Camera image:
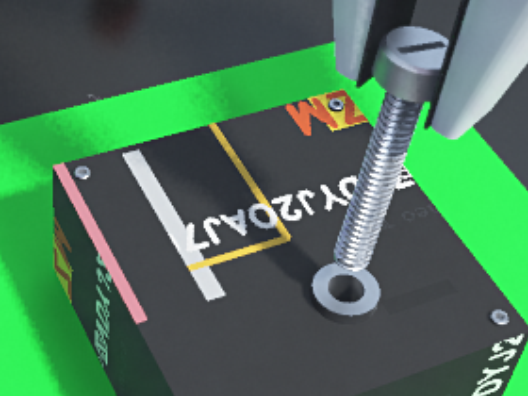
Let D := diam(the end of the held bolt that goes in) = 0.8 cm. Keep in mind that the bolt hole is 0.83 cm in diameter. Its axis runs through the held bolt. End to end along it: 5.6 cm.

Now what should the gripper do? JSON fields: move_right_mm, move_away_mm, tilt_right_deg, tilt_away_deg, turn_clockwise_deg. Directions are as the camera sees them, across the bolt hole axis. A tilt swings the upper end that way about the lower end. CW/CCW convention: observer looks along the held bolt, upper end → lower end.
{"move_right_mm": 0.7, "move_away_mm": 0.6, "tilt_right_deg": -3, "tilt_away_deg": -6, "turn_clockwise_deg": 0}
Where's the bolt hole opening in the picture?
[346, 288]
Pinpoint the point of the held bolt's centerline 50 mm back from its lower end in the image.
[413, 72]
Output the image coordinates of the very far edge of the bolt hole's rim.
[349, 275]
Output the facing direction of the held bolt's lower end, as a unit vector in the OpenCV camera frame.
[-0.15, 0.73, 0.66]
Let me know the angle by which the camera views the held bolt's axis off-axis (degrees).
48°
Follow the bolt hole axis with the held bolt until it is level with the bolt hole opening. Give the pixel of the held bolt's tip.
[342, 289]
